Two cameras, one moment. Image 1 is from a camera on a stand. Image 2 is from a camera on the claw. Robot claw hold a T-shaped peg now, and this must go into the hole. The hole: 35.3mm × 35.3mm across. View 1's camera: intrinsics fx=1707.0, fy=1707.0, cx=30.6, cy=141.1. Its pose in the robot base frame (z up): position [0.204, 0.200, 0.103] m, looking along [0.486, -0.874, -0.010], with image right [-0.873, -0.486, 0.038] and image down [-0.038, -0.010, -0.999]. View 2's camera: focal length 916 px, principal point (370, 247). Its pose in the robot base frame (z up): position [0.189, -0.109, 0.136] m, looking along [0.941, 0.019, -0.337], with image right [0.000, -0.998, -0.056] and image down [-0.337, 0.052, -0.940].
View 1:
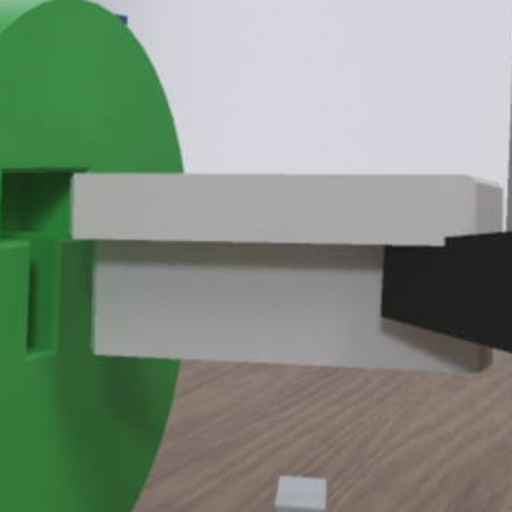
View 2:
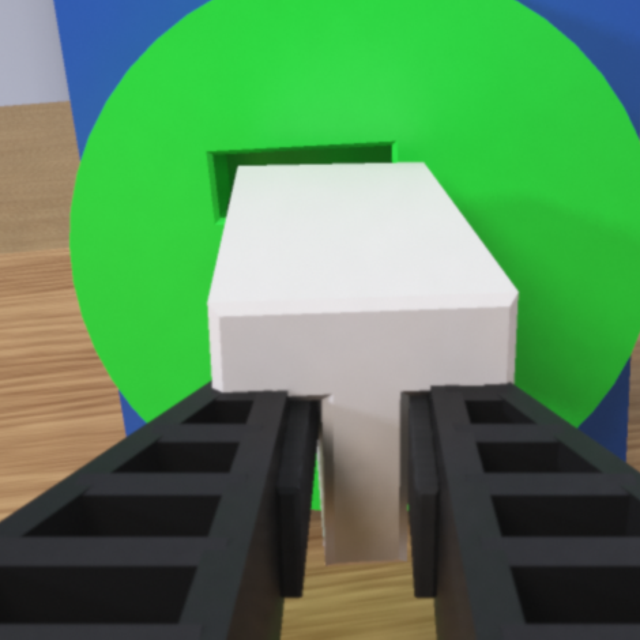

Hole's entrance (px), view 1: (45, 262)
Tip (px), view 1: (99, 264)
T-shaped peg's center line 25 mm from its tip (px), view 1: (222, 268)
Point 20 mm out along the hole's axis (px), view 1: (137, 270)
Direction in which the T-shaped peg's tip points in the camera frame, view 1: [-0.92, 0.00, 0.40]
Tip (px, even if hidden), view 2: (332, 251)
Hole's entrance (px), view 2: (308, 236)
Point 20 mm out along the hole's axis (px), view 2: (301, 272)
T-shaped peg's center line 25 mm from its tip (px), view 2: (340, 295)
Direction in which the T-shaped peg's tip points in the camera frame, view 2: [-0.09, -0.29, 0.95]
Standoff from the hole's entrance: 9.3 mm
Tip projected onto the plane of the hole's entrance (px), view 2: (334, 235)
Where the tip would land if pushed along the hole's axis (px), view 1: (58, 261)
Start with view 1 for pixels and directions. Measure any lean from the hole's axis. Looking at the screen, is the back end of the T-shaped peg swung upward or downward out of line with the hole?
upward
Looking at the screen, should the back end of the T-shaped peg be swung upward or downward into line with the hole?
downward
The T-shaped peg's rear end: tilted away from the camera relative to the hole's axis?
Yes
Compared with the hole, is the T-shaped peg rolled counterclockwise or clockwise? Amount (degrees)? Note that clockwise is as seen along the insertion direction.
Clockwise, 3°
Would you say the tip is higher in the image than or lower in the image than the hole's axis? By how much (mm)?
Higher, 0.4 mm
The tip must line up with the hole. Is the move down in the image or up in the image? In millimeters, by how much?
Down, 0.4 mm
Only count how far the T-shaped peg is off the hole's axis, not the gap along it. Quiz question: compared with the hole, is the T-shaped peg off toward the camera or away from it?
Away from it
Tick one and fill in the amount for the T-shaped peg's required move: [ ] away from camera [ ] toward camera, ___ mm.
Toward camera, 5.2 mm
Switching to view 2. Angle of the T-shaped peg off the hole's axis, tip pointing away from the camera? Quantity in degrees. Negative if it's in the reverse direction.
+4
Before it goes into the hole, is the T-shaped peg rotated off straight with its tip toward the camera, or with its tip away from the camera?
It's rotated with its tip away from the camera.
